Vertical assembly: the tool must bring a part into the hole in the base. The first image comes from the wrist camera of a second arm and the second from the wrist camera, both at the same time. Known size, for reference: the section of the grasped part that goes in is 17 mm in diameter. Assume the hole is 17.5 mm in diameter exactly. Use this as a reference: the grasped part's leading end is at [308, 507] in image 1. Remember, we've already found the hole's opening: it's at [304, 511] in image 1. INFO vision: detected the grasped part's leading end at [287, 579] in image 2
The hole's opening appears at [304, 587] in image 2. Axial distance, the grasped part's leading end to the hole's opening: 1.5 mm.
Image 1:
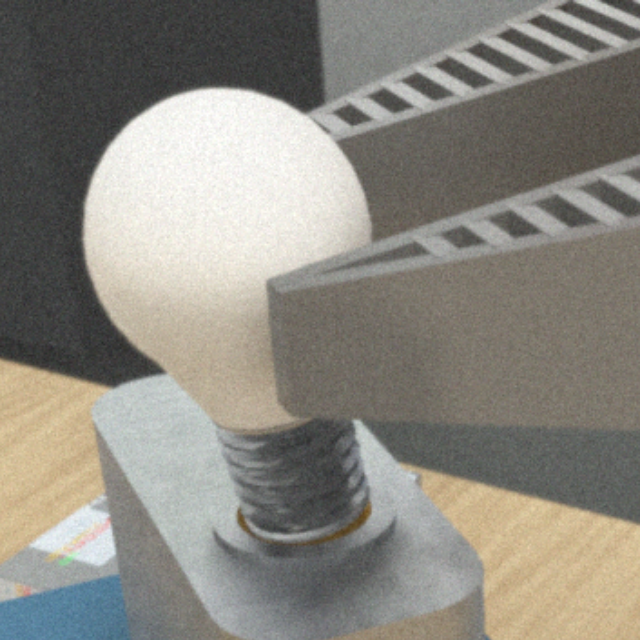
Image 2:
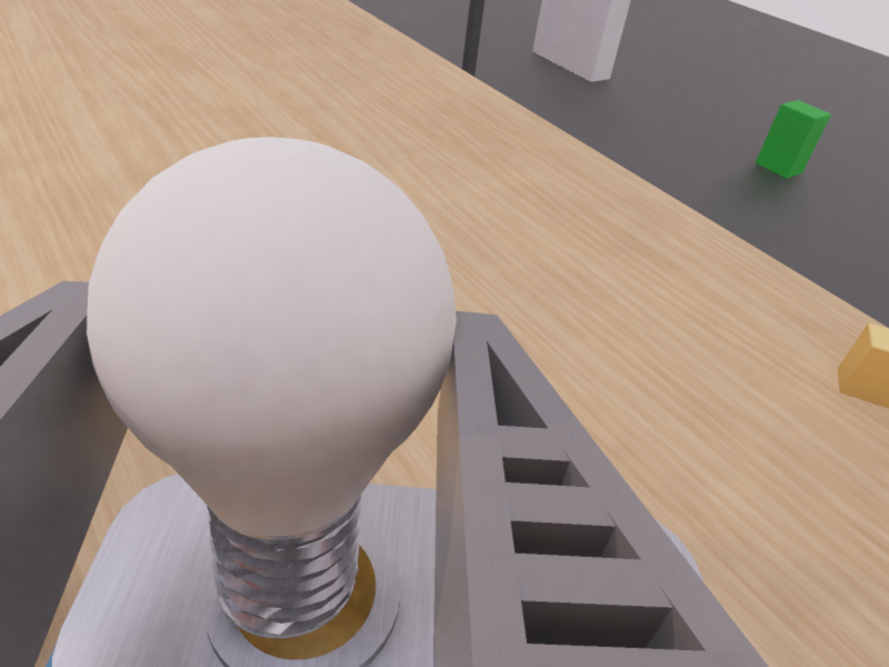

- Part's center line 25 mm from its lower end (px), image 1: [257, 332]
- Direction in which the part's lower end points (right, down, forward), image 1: [0.17, 0.76, 0.63]
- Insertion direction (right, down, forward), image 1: [0.01, 0.81, 0.58]
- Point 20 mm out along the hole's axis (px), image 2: [298, 489]
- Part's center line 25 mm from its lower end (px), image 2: [284, 417]
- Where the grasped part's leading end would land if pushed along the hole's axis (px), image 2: [288, 586]
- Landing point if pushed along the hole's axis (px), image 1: [309, 518]
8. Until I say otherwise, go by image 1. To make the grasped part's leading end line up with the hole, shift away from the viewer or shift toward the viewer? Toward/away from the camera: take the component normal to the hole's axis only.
Away
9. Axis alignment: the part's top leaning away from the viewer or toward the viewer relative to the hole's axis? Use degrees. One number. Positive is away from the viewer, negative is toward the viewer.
-3
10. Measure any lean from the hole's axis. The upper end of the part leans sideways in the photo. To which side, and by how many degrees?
Left, 9°
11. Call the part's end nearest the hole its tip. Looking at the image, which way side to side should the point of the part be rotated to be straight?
Left
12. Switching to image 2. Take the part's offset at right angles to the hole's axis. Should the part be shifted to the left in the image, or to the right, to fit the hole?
It should be shifted to the right.
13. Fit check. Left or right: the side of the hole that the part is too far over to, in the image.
Left
